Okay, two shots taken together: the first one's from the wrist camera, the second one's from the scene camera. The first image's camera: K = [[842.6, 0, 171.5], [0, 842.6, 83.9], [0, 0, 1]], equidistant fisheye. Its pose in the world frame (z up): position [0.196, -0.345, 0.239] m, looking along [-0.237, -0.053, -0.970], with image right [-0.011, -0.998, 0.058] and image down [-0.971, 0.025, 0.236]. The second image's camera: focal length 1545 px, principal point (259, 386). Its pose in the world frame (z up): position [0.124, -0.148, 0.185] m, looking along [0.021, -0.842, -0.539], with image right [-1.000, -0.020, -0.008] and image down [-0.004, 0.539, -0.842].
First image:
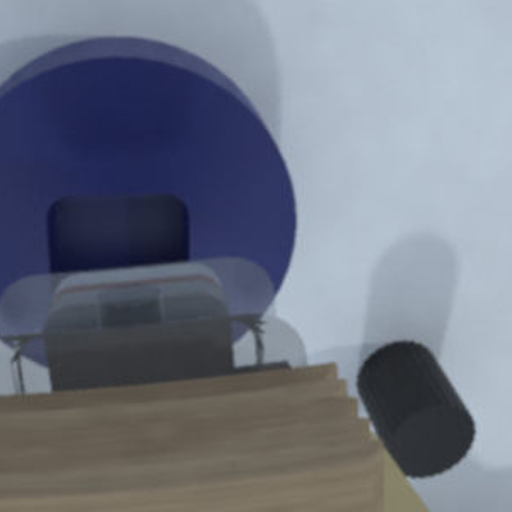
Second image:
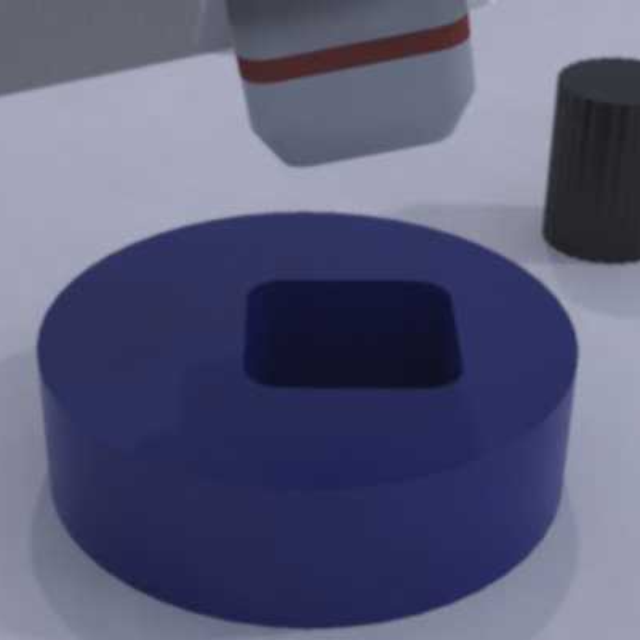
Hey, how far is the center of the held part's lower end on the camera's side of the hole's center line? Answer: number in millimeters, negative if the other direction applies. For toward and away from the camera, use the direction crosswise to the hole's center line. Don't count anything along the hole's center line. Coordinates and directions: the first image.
-1

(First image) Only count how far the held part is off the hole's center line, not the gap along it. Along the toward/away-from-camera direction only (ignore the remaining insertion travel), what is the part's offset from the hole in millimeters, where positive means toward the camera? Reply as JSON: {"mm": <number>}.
{"mm": -1}

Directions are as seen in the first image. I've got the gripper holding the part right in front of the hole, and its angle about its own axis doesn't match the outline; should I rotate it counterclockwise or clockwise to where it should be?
Rotate it 4.3° clockwise.

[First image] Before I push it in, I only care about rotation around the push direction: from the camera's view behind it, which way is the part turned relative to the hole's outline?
Counterclockwise

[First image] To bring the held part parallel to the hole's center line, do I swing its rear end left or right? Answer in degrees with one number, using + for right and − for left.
+0.9

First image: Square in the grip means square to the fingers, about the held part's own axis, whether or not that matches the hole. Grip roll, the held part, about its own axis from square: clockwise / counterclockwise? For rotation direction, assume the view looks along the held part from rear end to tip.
Counterclockwise

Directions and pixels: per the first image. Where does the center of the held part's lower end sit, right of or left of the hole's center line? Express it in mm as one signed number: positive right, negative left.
+4

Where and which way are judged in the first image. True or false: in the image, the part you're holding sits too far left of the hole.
False

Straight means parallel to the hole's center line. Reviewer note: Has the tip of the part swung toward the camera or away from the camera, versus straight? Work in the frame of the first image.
The tip has swung 9.8° away from the camera.

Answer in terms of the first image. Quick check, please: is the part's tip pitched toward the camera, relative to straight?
No
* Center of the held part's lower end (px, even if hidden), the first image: (142, 334)
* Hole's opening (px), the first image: (119, 260)
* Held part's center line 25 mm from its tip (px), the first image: (143, 389)
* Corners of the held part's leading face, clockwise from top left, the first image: (72, 281), (199, 269), (209, 383), (88, 395)
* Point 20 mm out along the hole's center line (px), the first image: (119, 303)
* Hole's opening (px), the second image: (350, 331)
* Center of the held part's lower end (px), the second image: (361, 120)
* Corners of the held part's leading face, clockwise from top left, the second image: (272, 103), (432, 72), (459, 138), (283, 171)
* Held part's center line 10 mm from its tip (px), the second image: (350, 51)
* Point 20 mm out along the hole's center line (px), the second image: (354, 207)
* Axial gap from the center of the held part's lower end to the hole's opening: 31 mm
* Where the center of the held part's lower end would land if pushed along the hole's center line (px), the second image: (355, 316)
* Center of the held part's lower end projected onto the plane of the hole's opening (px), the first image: (138, 262)

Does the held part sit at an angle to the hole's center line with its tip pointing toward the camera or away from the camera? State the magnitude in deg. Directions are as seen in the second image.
Away, 1.3°

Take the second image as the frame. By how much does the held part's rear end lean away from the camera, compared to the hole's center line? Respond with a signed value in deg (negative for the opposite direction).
-1.3
